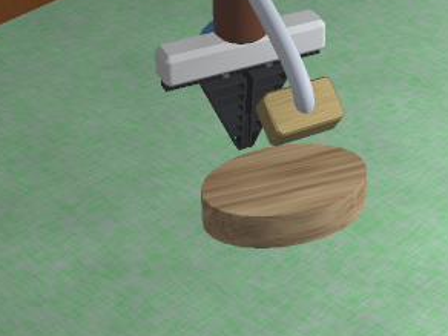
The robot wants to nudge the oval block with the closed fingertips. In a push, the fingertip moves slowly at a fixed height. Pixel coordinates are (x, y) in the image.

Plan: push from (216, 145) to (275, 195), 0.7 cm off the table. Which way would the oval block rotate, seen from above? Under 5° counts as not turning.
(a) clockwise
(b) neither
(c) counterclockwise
b
